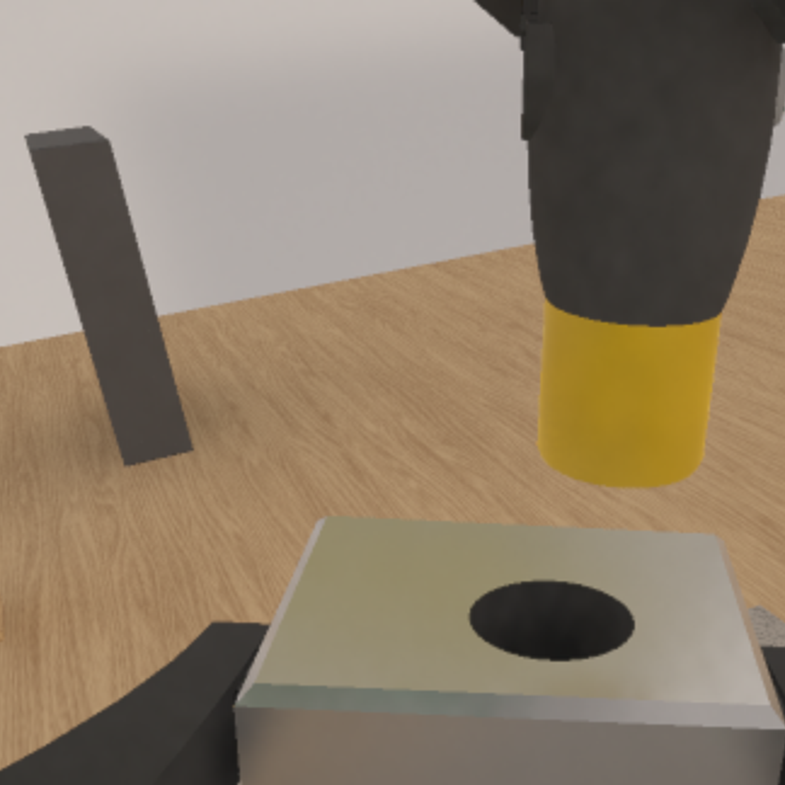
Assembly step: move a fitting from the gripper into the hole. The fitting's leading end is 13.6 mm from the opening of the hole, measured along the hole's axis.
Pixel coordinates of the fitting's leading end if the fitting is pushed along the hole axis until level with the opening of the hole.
(606, 604)
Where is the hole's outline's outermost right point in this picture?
(634, 624)
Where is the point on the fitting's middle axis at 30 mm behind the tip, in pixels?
(657, 43)
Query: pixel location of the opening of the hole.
(552, 618)
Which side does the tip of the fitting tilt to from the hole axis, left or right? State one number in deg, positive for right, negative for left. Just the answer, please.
0
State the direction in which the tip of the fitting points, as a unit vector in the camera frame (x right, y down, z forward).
[-0.06, 0.87, 0.49]
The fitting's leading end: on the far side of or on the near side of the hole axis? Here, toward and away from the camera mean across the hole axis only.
far side
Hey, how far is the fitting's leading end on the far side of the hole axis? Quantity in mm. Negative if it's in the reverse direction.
+3.2
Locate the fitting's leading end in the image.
(619, 455)
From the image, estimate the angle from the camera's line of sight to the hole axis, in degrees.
61 degrees
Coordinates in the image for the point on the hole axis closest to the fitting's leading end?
(561, 465)
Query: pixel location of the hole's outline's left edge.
(469, 611)
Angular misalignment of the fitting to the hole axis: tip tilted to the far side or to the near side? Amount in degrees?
far side, 2 degrees
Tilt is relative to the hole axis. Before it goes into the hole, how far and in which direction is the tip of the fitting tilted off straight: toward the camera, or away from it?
2° away from the camera
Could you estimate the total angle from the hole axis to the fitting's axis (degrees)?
2 degrees
